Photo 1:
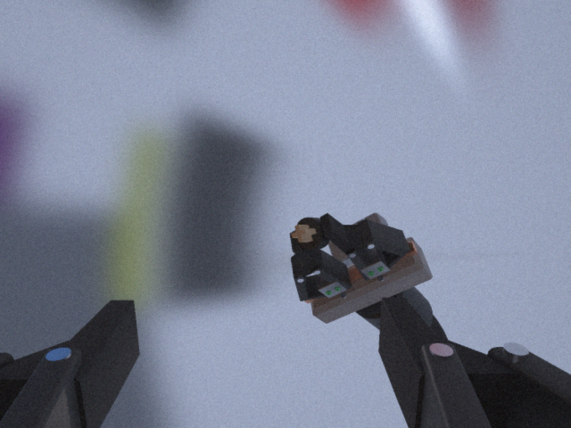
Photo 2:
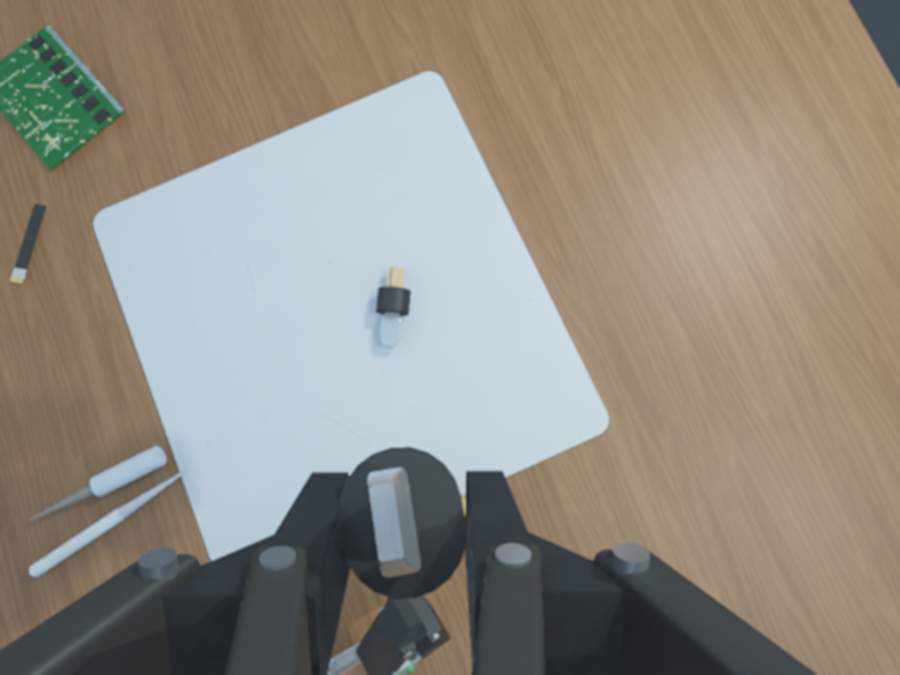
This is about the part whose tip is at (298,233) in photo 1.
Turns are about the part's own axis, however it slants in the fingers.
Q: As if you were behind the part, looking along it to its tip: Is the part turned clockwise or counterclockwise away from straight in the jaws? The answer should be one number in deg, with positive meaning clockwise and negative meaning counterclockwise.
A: -9.4

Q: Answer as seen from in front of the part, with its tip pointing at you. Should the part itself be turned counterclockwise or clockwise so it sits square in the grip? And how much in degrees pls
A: Counterclockwise, 9.4 deg
